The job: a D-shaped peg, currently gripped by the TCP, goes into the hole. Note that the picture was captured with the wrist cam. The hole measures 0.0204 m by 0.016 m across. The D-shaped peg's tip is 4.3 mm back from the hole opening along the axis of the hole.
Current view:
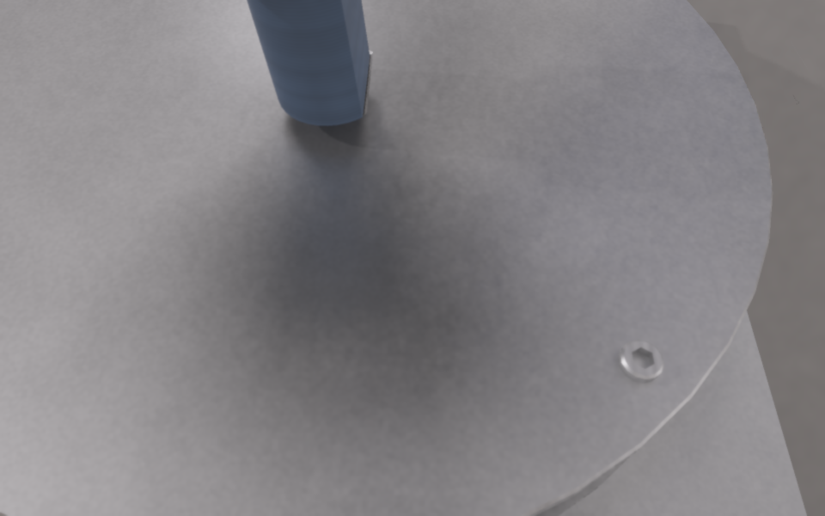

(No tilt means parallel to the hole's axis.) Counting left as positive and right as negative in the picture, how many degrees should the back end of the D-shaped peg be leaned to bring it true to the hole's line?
-5°

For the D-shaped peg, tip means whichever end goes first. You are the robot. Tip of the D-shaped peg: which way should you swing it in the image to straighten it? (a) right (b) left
b

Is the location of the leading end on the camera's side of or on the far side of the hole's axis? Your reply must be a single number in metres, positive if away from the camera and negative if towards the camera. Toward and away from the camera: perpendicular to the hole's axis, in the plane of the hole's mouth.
-0.0064
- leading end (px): [334, 85]
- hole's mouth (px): [336, 80]
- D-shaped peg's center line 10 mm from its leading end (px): [323, 37]
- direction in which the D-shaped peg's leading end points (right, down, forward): [0.07, 0.57, 0.82]
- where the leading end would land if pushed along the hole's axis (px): [336, 104]
